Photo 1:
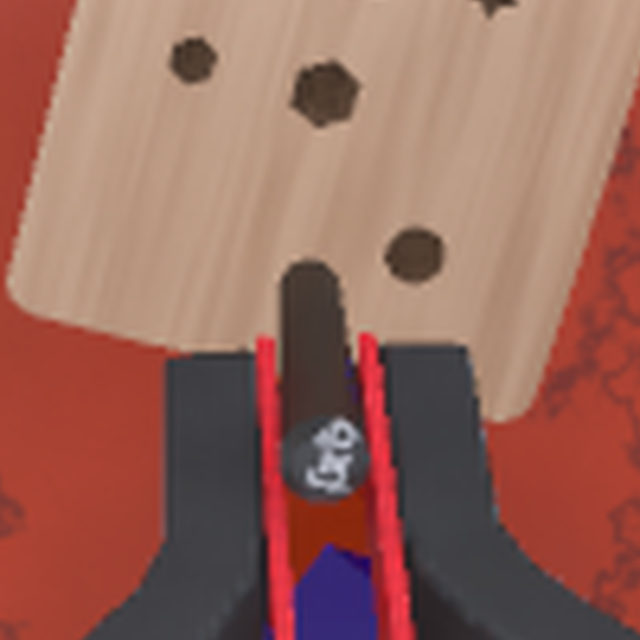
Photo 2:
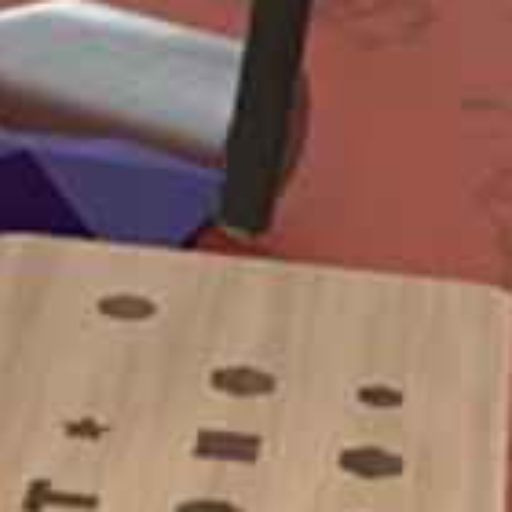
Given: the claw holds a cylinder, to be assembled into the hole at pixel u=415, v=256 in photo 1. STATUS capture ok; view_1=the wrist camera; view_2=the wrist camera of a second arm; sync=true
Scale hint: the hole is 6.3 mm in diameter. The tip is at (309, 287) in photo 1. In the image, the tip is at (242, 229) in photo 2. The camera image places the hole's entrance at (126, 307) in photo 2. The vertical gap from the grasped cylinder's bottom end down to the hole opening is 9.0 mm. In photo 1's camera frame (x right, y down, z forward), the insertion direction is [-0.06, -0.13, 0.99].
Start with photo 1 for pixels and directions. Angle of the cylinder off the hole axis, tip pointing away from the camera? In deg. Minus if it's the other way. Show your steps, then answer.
Tip at (309, 287)
50 mm back along its center line: (320, 415)
If it were straight, that would be at (348, 528)
The difference has a component of 111.8 px towards the camera
At about 12.19 px/mm, that's 111.8 / 12.19 = 9.2 mm
Its tail end leans asin(9.2 / 50) = 11° that way, so its tip points away from the camera
So: +11
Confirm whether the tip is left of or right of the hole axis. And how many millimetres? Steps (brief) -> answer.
Tip at (309, 287), hole at (415, 256)
Gap along the axis ≈ 9.0 mm
Pushed straight in, it lands at (304, 255)
Its miss has a component of 107.8 px left
Scale that way ≈ 9.73 px/mm
Offset = 107.8 / 9.73 = 11.1 mm
So: Left, 11.1 mm
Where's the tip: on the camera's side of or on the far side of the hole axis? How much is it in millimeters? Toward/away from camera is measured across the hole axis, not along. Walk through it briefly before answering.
Photo 1: tip at (309, 287), hole at (415, 256)
Photo 2: tip at (242, 229), hole at (126, 307)
Let g be the gap along the axis, d the offset away from photo 1's camera, and s the offset to the right in photo 1
s ≈ -11.1 mm
In photo 1 it looks -0.3 mm out along the axis: 0.36 g + 0.93 d + 0.07 s = -0.3
In photo 2 it looks 8.8 mm out along the axis: 0.91 g + 0.38 d - 0.16 s = 8.8
Solving: g = 9.0 mm, d = -3.0 mm
So: Camera's side, 3.0 mm
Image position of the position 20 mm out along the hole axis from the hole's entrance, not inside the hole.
(439, 328)
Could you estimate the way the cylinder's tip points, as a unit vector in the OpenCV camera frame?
[-0.02, 0.05, 1.00]
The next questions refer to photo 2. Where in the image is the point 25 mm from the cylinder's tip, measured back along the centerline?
(279, 14)
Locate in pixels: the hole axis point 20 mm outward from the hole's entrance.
(138, 126)
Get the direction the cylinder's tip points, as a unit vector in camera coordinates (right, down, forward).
[-0.12, 0.78, 0.62]
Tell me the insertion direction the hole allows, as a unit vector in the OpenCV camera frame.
[-0.06, 0.88, 0.48]
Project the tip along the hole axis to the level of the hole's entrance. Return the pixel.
(235, 308)
